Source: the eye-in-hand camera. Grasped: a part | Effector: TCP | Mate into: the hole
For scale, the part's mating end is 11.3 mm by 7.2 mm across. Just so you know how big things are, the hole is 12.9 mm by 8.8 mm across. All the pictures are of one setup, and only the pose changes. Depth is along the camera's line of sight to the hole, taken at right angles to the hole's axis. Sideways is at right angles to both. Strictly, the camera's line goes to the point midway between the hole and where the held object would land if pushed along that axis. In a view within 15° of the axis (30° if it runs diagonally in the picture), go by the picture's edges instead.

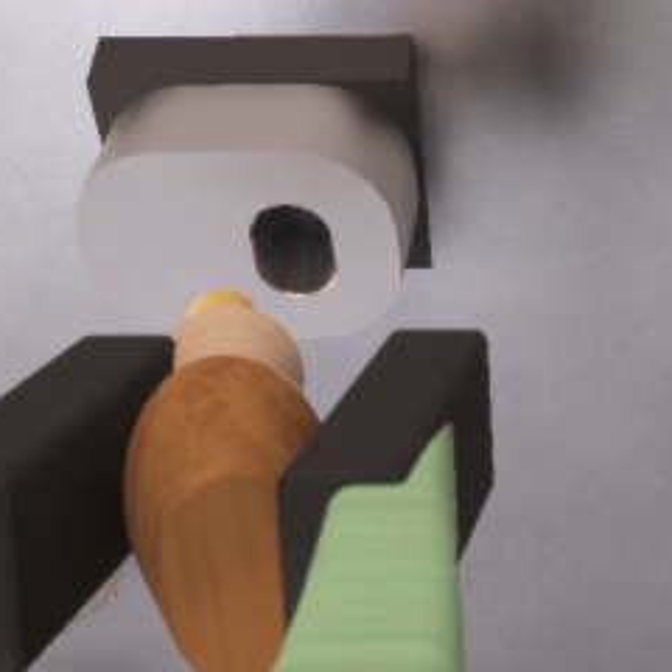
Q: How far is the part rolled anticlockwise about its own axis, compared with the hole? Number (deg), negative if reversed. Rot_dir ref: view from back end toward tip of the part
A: +1
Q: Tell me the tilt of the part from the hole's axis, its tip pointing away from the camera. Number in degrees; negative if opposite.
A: +20
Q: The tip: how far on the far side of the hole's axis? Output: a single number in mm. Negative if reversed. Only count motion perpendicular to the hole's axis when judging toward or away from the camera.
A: -0.6
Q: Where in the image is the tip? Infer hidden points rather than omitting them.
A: (225, 336)
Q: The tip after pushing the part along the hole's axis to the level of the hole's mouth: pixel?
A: (259, 237)
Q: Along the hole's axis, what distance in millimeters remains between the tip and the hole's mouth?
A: 17.0 mm

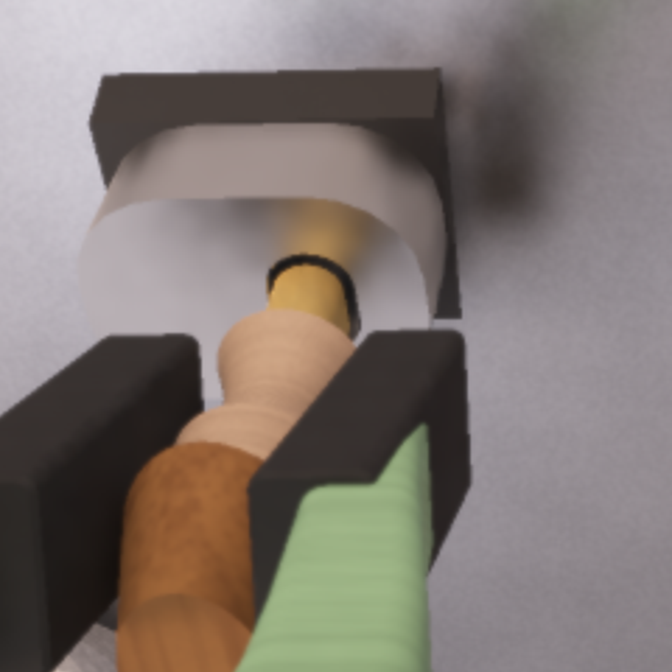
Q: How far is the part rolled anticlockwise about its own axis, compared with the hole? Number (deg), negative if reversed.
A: 0
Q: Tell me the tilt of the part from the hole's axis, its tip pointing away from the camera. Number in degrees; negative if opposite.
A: 0
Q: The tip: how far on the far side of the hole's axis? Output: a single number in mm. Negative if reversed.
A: 0.0
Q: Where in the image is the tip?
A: (313, 305)
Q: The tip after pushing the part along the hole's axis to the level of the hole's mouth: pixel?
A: (313, 304)
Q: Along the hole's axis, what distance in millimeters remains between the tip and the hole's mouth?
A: 0.2 mm

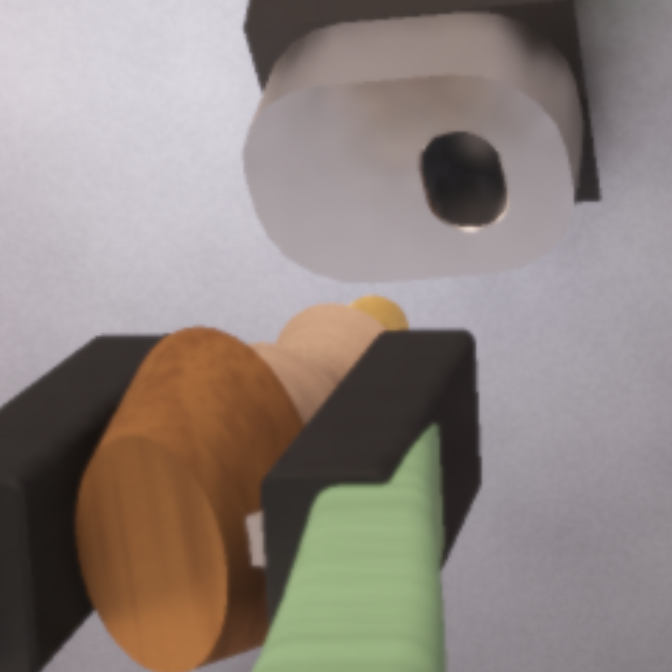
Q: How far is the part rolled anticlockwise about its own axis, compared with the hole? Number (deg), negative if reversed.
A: 0
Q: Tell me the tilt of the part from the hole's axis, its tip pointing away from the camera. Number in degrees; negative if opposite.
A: +15
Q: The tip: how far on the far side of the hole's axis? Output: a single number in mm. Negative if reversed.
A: +10.9
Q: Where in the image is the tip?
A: (380, 344)
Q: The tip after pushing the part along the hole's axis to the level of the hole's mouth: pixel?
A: (405, 248)
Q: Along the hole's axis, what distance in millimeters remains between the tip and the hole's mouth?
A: 16.8 mm
